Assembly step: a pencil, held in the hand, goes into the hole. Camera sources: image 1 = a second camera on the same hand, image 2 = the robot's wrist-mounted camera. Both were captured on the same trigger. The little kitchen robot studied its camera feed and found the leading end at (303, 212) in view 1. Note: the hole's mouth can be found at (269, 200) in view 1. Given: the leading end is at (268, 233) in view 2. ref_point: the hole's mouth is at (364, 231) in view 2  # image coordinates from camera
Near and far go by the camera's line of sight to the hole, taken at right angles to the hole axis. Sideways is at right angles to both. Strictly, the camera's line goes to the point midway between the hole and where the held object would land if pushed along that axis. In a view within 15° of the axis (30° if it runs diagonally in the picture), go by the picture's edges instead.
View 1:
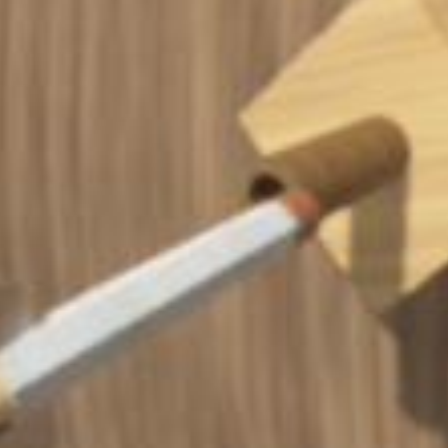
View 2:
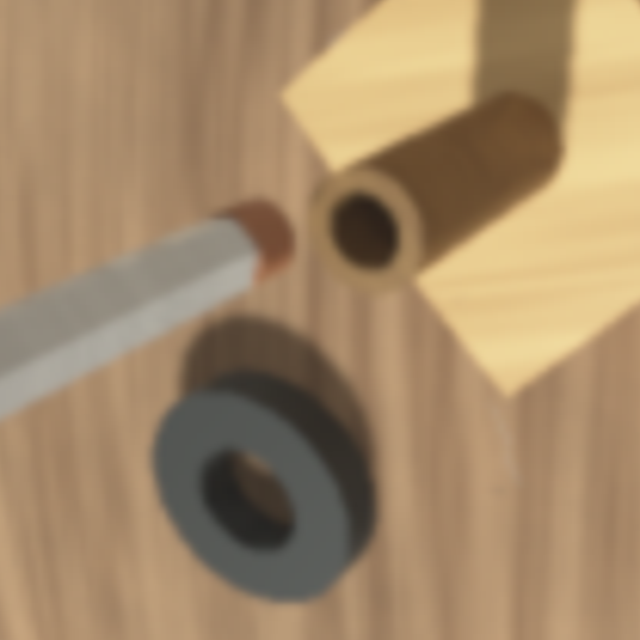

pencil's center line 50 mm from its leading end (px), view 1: (114, 318)
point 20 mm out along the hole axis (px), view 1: (204, 230)
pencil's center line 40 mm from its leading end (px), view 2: (43, 340)
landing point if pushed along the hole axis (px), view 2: (289, 223)
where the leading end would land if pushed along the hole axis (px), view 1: (316, 205)
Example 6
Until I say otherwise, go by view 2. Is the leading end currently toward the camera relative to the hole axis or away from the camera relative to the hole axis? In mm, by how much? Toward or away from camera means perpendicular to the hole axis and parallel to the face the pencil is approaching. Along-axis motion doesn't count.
away, 9.1 mm
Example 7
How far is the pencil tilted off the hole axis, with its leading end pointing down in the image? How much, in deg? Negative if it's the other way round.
1
